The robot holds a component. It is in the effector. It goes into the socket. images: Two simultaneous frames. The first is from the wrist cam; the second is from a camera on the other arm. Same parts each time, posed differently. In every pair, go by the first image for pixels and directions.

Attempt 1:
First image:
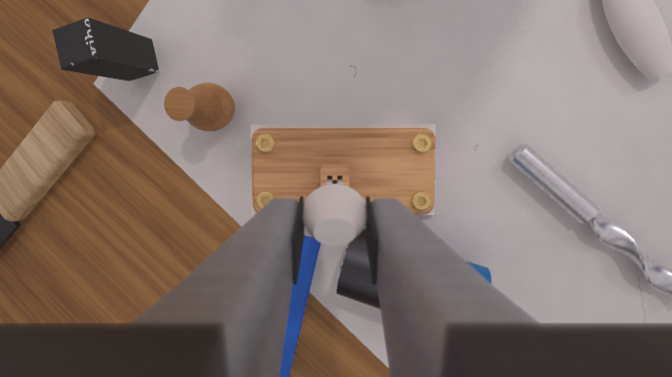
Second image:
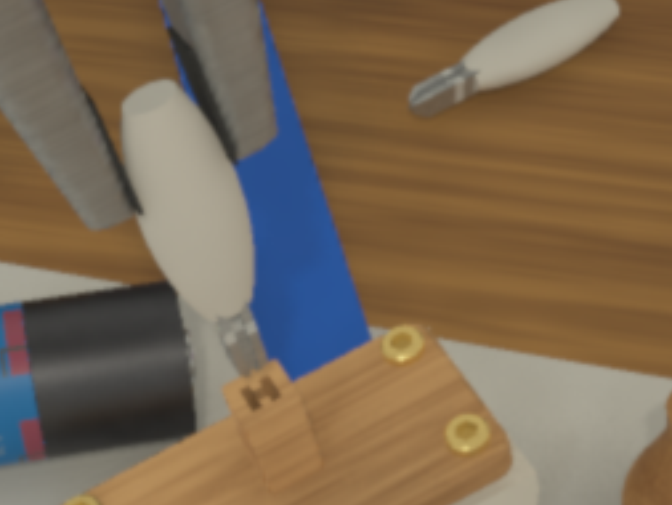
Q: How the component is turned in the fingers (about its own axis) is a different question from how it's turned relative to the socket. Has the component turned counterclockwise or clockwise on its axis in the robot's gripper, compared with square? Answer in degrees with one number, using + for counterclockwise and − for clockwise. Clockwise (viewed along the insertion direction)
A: 0
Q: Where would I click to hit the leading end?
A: (334, 186)

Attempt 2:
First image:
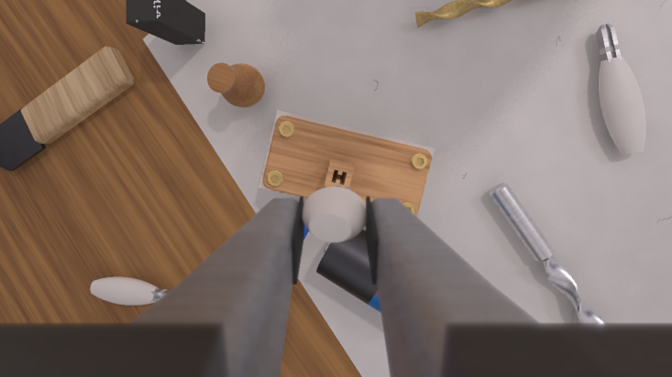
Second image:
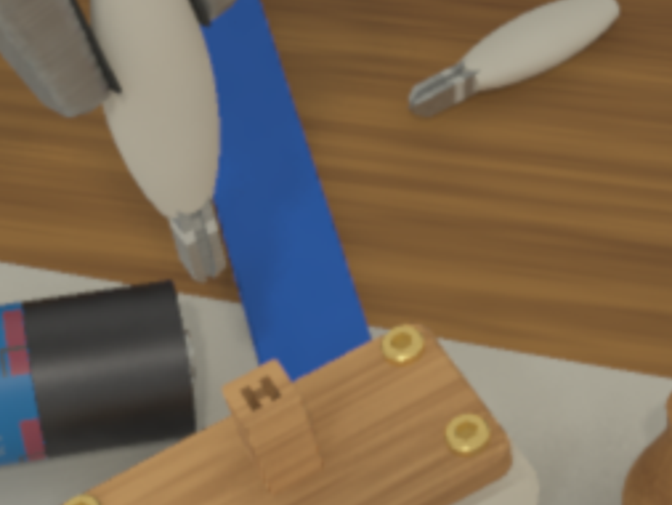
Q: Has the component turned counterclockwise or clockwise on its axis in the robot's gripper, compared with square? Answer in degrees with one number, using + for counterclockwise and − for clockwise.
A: -11
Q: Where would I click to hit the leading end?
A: (342, 192)
